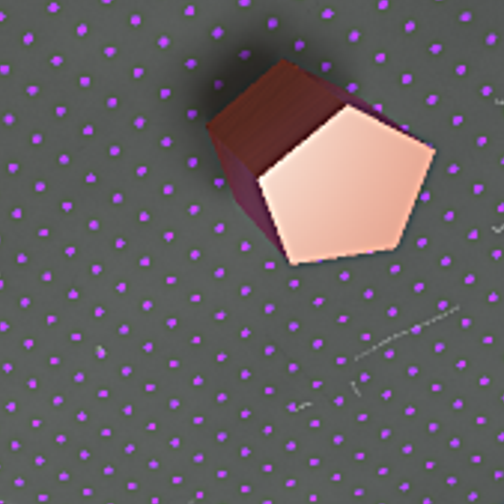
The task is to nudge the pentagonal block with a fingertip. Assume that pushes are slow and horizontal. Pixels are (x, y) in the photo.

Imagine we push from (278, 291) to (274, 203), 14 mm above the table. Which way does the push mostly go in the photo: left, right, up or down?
up

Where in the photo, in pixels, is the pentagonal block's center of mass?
(312, 161)

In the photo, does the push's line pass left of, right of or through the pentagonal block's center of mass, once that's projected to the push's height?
Left of it

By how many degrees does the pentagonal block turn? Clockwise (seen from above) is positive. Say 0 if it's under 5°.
10
